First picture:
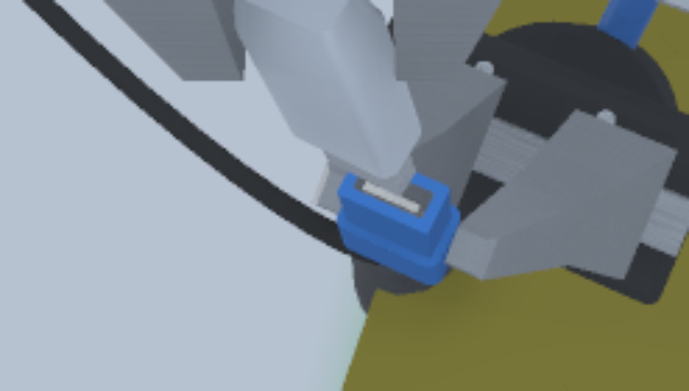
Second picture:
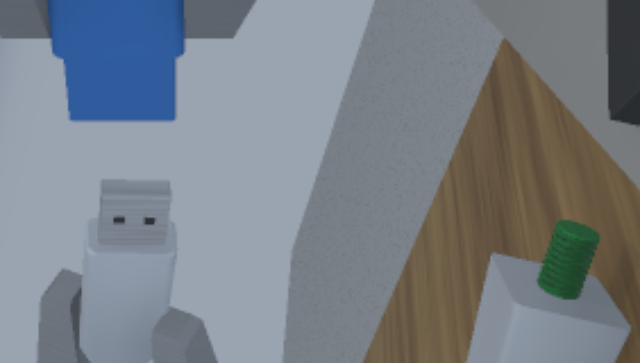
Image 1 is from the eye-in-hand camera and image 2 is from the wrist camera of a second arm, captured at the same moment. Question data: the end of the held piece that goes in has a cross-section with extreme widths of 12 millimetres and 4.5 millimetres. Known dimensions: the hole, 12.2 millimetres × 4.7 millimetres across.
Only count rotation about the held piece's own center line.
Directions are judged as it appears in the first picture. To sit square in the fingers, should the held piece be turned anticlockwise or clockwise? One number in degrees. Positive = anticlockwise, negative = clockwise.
30
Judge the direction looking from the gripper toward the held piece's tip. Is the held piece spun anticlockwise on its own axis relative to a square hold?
no
